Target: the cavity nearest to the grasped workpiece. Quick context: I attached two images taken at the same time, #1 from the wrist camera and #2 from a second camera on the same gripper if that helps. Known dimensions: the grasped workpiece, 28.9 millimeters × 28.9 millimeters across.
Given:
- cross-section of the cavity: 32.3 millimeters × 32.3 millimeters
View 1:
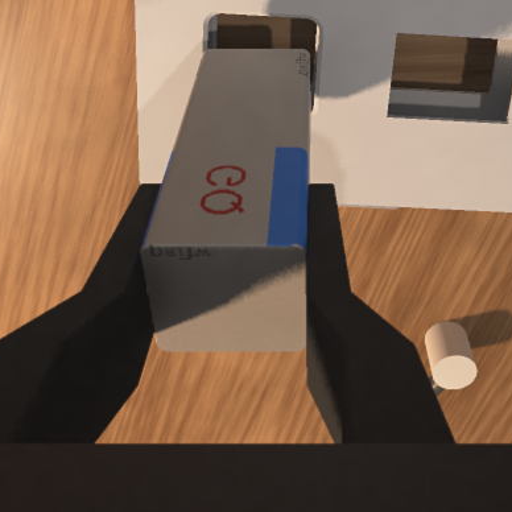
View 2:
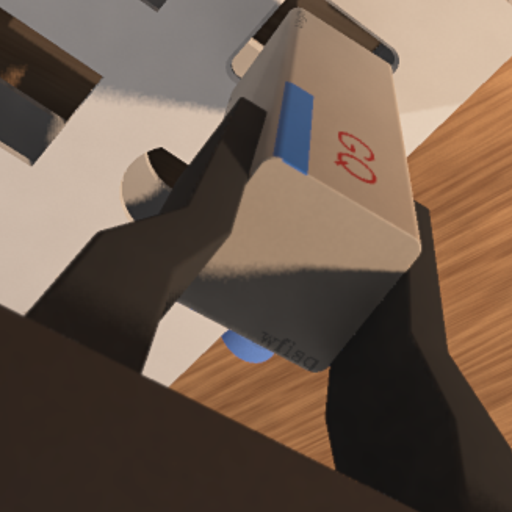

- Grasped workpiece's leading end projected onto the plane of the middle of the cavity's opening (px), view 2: [317, 58]
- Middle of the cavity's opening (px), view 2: [312, 64]

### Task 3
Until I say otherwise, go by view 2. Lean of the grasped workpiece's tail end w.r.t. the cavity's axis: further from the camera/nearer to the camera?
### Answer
Nearer

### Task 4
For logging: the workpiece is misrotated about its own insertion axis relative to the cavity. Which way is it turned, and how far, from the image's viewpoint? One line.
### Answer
counterclockwise 4 degrees

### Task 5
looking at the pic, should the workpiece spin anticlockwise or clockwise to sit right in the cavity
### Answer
clockwise

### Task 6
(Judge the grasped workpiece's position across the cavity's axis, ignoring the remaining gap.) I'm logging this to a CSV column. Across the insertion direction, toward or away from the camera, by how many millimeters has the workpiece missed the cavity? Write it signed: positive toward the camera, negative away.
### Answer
2

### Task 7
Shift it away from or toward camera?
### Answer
Away
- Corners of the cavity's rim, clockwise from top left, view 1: [207, 13], [320, 20], [312, 120], [206, 114]

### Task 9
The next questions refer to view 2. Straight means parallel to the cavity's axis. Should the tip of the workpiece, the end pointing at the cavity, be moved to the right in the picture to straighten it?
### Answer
Yes

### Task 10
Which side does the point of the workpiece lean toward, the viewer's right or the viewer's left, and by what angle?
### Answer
The viewer's left, 4°
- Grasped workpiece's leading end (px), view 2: [311, 82]
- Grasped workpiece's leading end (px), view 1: [258, 93]
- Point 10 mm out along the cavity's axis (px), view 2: [306, 85]
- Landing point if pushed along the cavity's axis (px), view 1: [261, 75]
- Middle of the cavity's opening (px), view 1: [261, 68]
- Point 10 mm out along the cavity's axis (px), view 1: [259, 83]
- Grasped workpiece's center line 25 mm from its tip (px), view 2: [307, 135]

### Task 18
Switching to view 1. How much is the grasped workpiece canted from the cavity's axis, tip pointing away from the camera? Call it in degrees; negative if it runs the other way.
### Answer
-9

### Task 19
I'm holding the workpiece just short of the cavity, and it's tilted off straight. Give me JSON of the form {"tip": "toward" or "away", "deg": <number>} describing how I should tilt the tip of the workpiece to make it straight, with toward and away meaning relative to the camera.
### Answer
{"tip": "away", "deg": 9}
